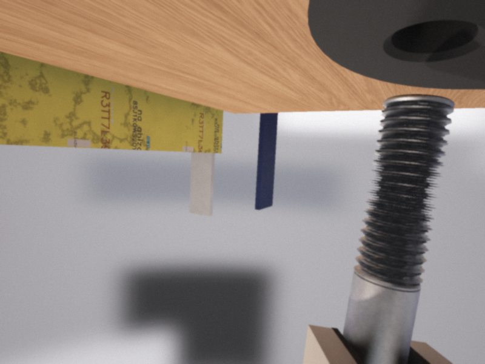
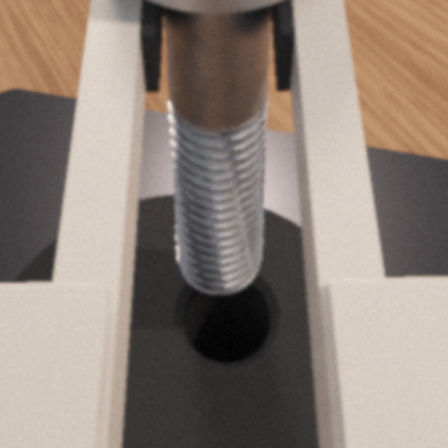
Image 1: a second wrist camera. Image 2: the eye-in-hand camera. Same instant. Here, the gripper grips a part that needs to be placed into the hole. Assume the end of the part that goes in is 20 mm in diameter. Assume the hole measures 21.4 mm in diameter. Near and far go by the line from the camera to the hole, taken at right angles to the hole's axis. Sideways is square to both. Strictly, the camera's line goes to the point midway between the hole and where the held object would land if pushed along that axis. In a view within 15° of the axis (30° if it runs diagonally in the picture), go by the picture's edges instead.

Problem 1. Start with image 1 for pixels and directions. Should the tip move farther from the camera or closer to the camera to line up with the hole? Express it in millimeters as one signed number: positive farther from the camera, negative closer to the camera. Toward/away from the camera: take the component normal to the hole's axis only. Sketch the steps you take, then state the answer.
Image 1: tip at x=417, y=102, hole at x=430, y=44
Image 2: tip at x=219, y=258, hole at x=226, y=314
Let g be the gap along the axis, d the offset away from image 1's camera, and s the offset to the right in image 1
s ≈ -1.1 mm
In image 1 it looks 16.2 mm out along the axis: 0.91 g + 0.42 d = 16.2
In image 2 it looks 11.8 mm out along the axis: 0.46 g + 0.78 d - 0.43 s = 11.8
Solving: g = 15.3 mm, d = 5.5 mm
Answer: -5.5
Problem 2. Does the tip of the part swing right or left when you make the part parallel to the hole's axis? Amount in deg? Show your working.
Tip at x=417, y=102
50 mm back along its center line: x=389, y=260
If it were straight, that would be at x=392, y=262
The difference has a component of 4.1 px left
At about 3.63 px/mm, that's 4.1 / 3.63 = 1.1 mm
Its back end leans asin(1.1 / 50) = 1° that way, so its tip points right
Answer: left, 1°
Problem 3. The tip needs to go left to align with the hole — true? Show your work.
Tip at x=417, y=102, hole at x=430, y=44
Gap along the axis ≈ 15.3 mm
Pushed straight in, it lands at x=425, y=52
Its miss has a component of 4.4 px left
Scale that way ≈ 3.92 px/mm
Offset = 4.4 / 3.92 = 1.1 mm
Answer: no
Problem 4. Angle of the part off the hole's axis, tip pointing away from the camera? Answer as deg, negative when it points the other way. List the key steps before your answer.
If it were straight, the part would be seen about 73° from end-on
It's seen about 76° from end-on
Its back end leans 76 - 73 = 3° farther from the camera, so its tip points closer to the camera
Answer: -3
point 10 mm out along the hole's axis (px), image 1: x=425, y=78
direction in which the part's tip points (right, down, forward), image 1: [0.15, -0.99, -0.06]
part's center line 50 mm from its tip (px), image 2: x=218, y=112
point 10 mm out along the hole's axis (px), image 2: x=226, y=292
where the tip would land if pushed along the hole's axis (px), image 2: x=220, y=292
